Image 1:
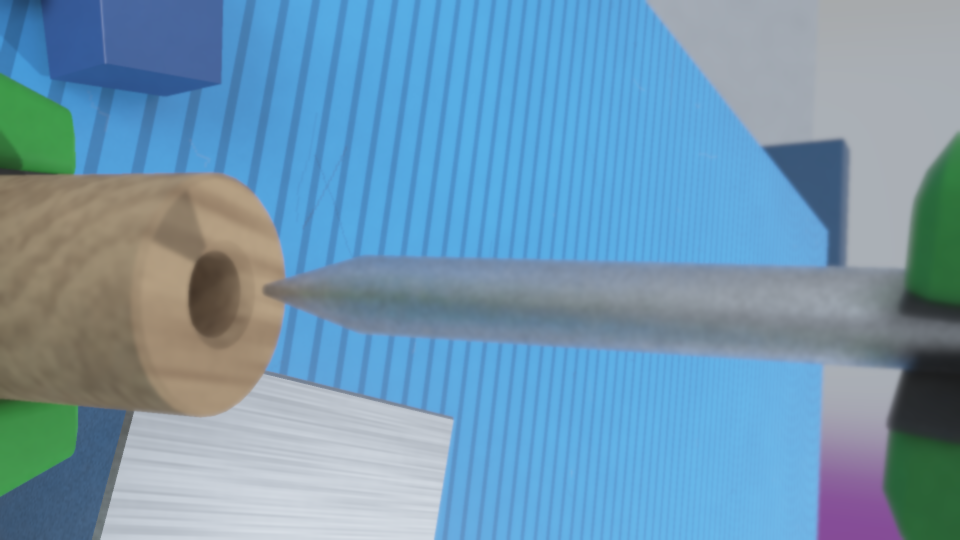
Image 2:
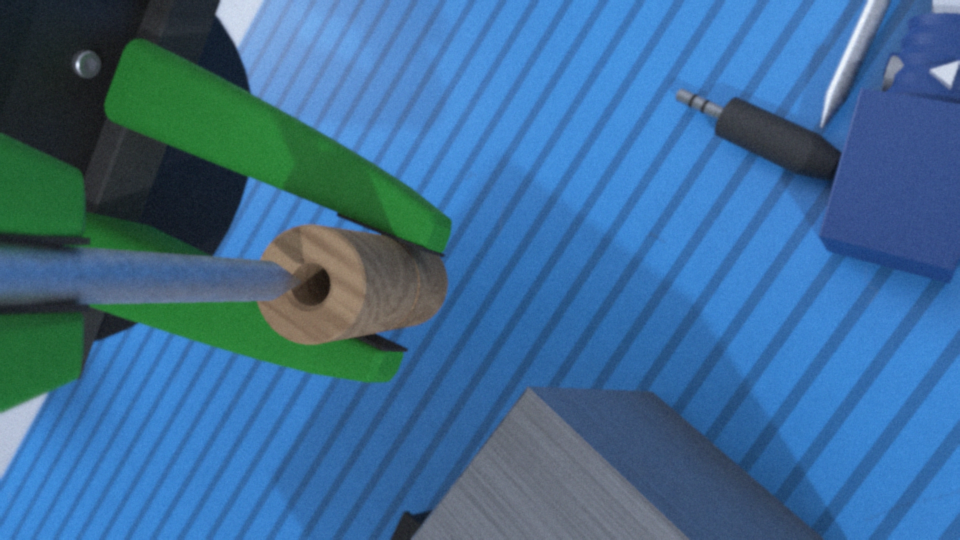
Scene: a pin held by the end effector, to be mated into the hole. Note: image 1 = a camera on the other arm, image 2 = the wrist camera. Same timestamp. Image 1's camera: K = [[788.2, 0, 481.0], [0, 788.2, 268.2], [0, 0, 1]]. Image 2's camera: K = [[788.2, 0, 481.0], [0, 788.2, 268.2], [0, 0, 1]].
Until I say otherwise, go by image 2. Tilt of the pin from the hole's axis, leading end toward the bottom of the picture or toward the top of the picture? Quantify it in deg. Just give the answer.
down, 1 degree

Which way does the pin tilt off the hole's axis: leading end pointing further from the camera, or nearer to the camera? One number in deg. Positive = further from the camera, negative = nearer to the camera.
-3

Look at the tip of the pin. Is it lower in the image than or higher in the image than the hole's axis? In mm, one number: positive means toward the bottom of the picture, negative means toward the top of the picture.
0
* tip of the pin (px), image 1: (265, 289)
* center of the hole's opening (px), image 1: (223, 294)
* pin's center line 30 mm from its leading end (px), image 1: (744, 311)
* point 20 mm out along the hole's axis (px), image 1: (510, 305)
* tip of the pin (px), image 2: (298, 281)
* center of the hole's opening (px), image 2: (308, 284)
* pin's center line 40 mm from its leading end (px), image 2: (52, 274)
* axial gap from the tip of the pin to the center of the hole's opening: 3 mm
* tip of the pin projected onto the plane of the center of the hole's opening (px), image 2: (309, 281)
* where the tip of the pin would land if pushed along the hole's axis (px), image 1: (223, 288)

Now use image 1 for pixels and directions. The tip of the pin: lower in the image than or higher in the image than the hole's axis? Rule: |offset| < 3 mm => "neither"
neither

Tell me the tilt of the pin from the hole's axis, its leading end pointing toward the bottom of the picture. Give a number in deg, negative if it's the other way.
0

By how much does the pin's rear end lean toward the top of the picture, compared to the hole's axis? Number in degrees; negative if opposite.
0
